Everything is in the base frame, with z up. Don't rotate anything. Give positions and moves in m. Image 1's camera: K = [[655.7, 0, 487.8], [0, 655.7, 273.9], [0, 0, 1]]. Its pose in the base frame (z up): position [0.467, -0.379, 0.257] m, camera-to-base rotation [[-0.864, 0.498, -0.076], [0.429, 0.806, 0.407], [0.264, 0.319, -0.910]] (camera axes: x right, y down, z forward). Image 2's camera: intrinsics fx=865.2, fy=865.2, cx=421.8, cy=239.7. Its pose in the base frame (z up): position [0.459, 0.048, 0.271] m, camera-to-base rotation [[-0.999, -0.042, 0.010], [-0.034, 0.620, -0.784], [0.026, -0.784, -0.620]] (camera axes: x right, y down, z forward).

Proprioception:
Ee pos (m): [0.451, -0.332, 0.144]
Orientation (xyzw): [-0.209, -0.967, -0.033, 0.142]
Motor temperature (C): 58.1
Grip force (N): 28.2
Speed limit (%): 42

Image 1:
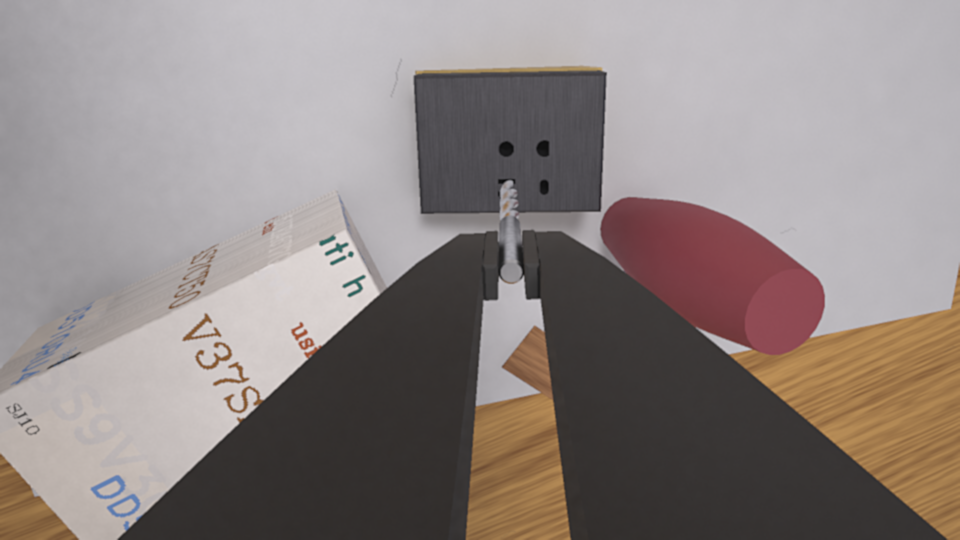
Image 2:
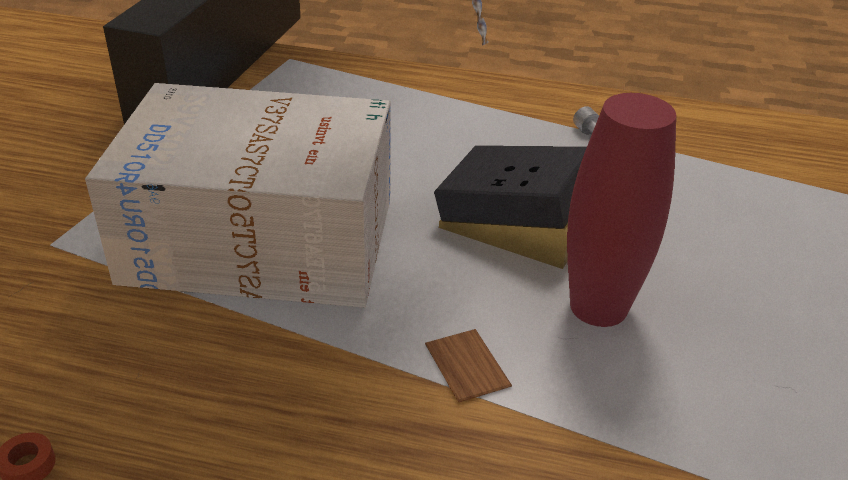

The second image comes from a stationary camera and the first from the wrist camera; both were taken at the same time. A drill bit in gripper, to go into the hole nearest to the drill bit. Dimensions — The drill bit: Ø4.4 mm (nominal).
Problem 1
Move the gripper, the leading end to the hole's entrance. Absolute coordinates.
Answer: [0.434, -0.324, 0.080]
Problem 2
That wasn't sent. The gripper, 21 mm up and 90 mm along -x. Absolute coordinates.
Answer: [0.361, -0.332, 0.165]
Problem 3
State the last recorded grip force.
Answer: 28.2 N
